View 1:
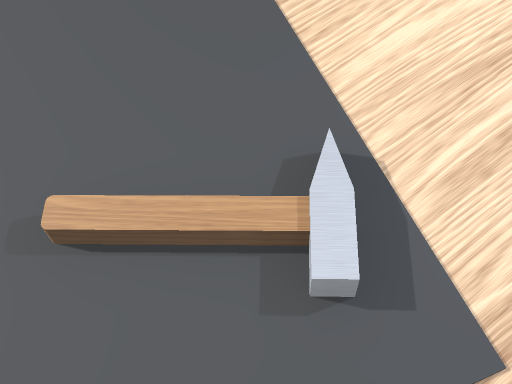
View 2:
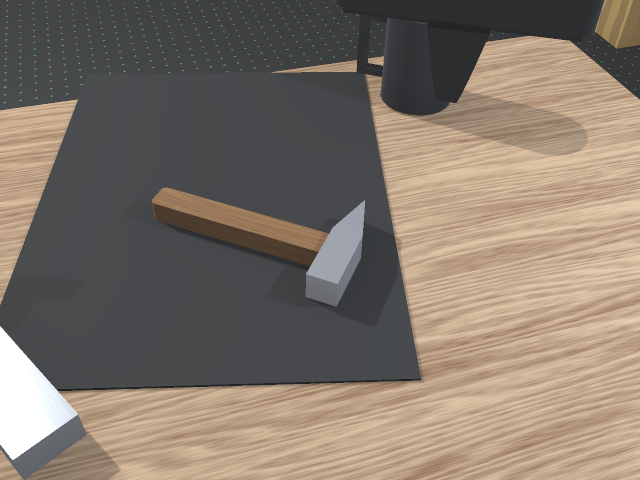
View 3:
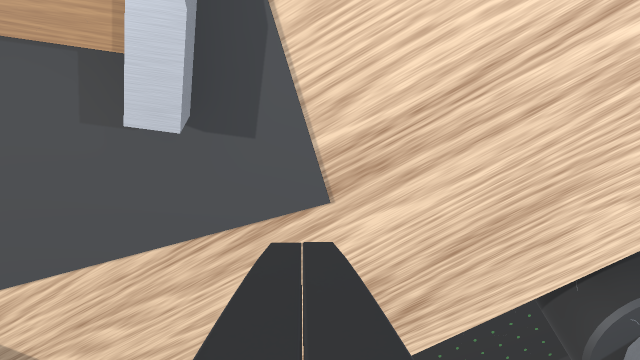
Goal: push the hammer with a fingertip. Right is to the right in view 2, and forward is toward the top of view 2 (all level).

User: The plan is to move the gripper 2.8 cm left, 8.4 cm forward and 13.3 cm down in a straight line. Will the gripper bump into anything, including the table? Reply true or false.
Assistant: false
